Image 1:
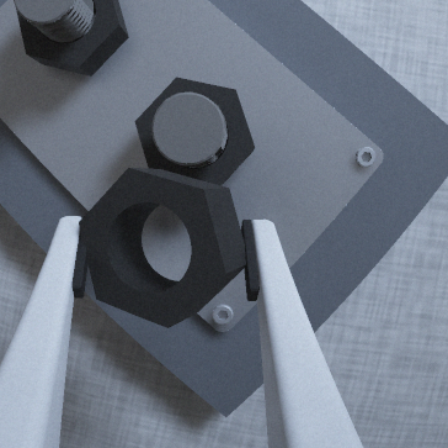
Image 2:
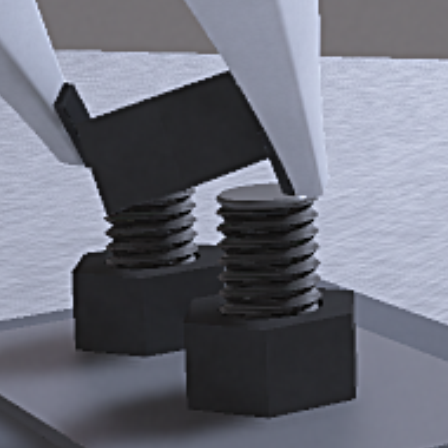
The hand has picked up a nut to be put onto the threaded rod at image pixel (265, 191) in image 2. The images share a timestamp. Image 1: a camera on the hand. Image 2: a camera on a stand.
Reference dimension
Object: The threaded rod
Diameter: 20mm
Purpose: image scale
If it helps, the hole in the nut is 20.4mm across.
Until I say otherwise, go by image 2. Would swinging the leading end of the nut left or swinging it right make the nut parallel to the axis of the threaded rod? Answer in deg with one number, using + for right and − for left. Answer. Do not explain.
-17
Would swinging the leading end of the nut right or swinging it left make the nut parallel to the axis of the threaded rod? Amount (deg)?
Left, 17°
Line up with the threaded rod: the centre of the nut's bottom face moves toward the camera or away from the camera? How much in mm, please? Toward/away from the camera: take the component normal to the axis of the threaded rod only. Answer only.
Away, 26.0 mm
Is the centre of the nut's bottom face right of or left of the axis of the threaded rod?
Left
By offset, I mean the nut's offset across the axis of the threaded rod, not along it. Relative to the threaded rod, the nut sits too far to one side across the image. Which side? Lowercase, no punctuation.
left
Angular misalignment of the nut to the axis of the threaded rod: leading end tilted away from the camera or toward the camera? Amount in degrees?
Toward, 7°
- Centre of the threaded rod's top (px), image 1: (187, 128)
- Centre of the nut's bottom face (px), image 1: (179, 240)
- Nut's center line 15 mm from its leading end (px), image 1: (151, 247)
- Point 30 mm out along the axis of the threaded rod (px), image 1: (175, 116)
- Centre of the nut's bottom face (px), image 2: (200, 179)
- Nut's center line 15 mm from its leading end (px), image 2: (173, 101)
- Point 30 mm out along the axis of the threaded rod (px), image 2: (259, 38)
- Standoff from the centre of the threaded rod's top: 7.8 mm
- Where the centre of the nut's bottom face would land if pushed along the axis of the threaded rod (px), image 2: (202, 221)
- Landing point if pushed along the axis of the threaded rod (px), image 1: (182, 237)
